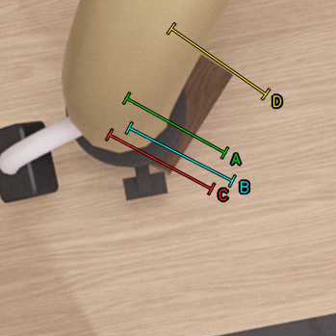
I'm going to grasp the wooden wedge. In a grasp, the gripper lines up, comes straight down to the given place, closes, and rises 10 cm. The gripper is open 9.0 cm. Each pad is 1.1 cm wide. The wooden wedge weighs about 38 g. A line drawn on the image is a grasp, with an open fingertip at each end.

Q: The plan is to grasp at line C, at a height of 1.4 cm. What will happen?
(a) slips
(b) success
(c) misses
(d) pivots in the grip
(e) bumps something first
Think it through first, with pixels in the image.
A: Open fingertips: [109, 134] and [211, 189]
Way in: clear.
The fingers overlap it by 2.3 cm from their tips.
Width at the pads: 3.2 cm
Once gripped, the pads press on it head-on.
Weight: about 38 g
Center of mass: [174, 127], 3.1 cm horizontally from the middle of where it's gripped
The pads can hold that.
Answer: b
